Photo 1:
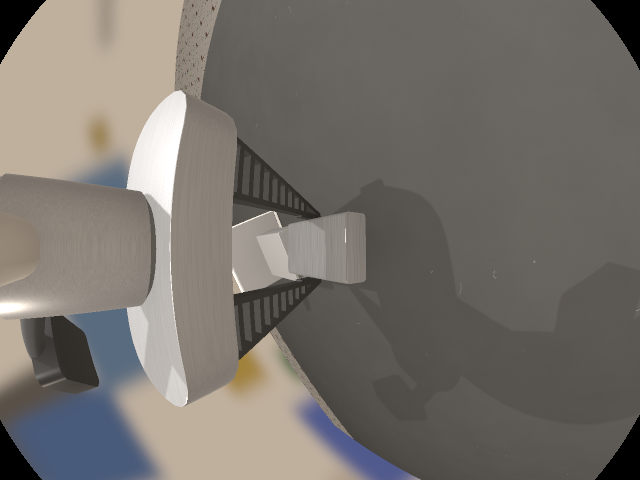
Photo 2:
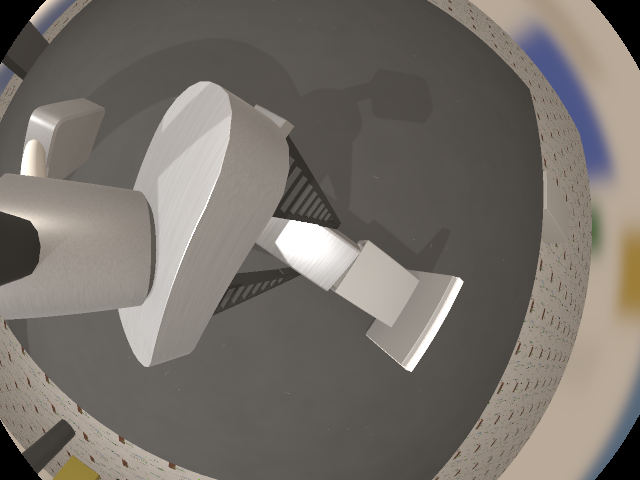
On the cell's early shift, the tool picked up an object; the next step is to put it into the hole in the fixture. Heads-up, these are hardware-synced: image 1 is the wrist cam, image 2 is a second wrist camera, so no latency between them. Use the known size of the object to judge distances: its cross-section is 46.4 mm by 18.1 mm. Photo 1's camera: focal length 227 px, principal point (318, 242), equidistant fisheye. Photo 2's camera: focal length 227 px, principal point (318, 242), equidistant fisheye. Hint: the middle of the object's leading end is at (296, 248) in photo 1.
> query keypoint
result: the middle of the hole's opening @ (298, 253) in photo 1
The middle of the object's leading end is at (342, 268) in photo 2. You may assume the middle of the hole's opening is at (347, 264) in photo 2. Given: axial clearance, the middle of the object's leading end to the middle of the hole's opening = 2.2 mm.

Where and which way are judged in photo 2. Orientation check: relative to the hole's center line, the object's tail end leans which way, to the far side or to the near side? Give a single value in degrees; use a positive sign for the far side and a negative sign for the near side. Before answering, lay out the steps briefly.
If it were straight, the object would be seen about 73° from end-on
It's seen about 73° from end-on
Its tail end leans 73 - 73 = 0°
Answer: 0
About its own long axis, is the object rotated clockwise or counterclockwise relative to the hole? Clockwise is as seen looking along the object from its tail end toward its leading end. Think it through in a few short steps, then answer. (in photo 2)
Across its leading end, its midline runs from (326, 287) to (359, 247)
Matched to the hole, that would run from (327, 291) to (357, 246)
So it's rolled about 24° clockwise
Answer: Clockwise
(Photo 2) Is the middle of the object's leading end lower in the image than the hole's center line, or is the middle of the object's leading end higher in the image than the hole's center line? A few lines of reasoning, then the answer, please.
Leading end at (342, 268), hole at (347, 264)
Gap along the axis ≈ 2.2 mm
Pushed straight in, it lands at (344, 269)
Its miss has a component of 6.0 px toward the bottom of the picture
Scale that way ≈ 1.16 px/mm
Offset = 6.0 / 1.16 = 5.2 mm
Answer: Lower
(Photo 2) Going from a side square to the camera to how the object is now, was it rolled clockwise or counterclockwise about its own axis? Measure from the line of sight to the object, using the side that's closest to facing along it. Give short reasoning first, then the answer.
Across its leading end, its midline runs from (326, 287) to (359, 247)
Square to the camera, that would run from (327, 290) to (358, 246)
So it's rolled about 18° clockwise
Answer: Clockwise
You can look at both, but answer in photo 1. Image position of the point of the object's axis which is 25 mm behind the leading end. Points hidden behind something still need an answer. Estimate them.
(310, 248)
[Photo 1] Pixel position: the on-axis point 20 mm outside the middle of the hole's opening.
(309, 253)
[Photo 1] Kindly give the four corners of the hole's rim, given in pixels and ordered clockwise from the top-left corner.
(281, 234), (297, 226), (314, 270), (299, 279)
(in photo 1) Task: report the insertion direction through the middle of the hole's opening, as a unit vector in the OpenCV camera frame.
[-0.56, 0.03, 0.83]
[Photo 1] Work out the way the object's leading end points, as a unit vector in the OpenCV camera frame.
[-0.56, 0.03, 0.83]
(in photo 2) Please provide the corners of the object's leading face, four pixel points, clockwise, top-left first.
(358, 244), (361, 251), (326, 292), (326, 282)
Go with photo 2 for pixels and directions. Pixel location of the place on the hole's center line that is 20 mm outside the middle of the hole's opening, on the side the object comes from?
(329, 251)
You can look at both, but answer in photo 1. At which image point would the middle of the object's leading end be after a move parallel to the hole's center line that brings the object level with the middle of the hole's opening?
(295, 248)
